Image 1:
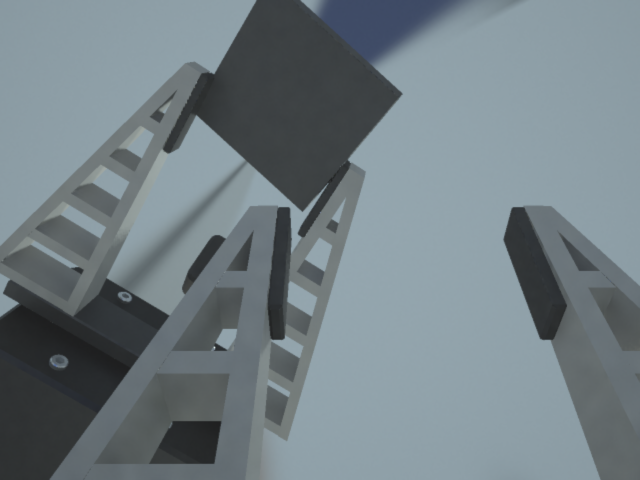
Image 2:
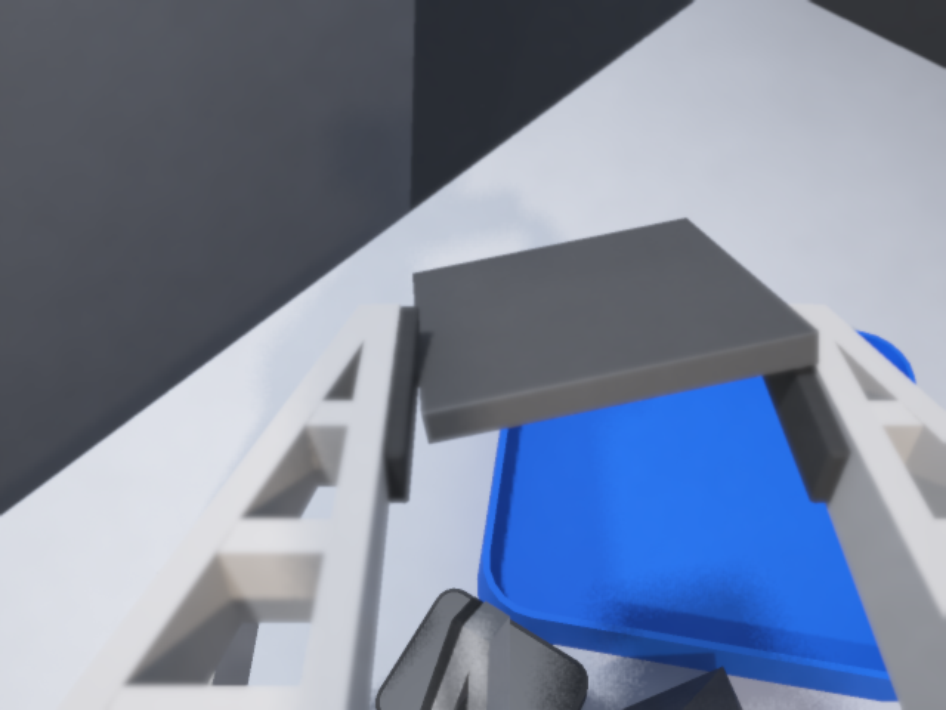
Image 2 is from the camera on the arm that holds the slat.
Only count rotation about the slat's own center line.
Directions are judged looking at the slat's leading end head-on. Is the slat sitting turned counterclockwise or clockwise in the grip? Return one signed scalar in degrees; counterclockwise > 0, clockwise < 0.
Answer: -10
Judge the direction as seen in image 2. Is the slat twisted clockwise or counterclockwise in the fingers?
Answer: counterclockwise
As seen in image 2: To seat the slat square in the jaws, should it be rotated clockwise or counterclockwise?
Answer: clockwise
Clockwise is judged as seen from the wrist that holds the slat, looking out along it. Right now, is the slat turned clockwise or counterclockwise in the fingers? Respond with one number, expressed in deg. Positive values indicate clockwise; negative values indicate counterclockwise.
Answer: -10
